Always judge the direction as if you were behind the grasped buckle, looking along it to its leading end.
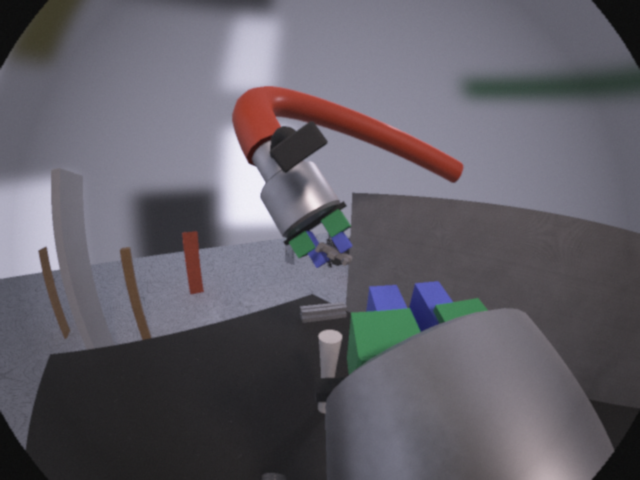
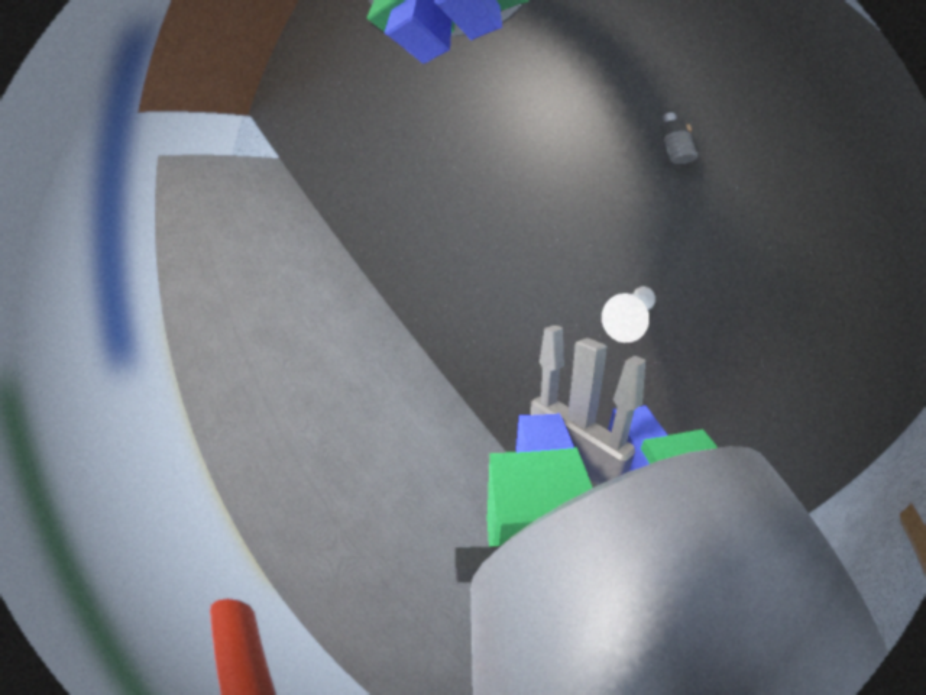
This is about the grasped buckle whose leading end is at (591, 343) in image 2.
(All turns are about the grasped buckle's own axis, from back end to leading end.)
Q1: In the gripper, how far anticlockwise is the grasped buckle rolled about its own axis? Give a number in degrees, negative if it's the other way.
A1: -31
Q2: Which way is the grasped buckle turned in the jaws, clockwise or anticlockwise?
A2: Clockwise
